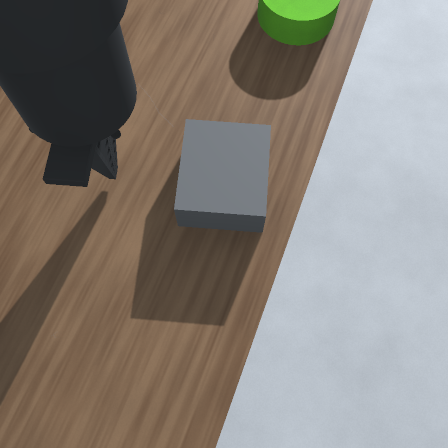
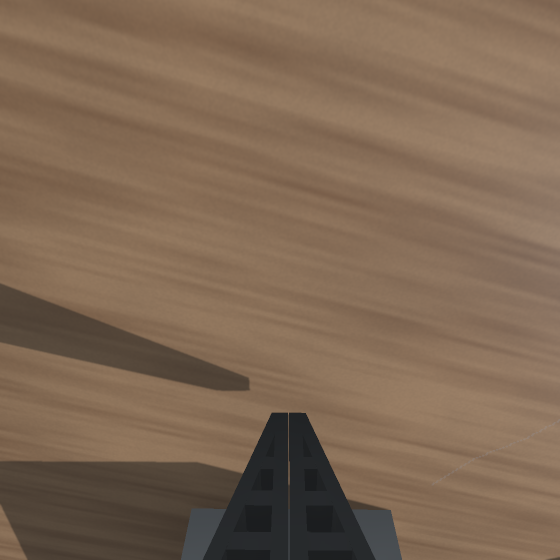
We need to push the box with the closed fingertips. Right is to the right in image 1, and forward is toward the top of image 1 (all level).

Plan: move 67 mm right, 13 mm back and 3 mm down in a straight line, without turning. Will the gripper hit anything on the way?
Yes
